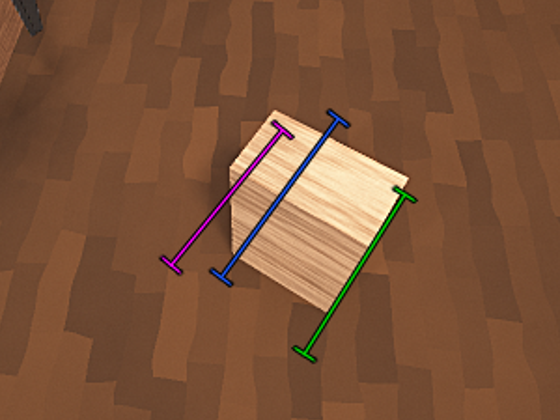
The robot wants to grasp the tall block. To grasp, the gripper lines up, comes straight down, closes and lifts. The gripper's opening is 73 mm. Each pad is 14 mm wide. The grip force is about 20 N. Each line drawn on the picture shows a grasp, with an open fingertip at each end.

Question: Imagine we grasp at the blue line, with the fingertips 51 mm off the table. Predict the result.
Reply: It's held firmly, and lifts cleanly.
